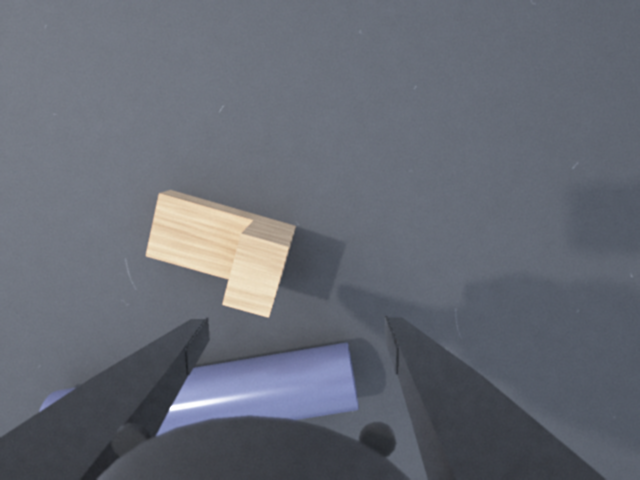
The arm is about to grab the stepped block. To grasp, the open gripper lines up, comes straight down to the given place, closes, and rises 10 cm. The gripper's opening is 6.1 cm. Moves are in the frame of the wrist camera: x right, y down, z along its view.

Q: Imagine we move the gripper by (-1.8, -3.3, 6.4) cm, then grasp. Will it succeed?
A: Yes.
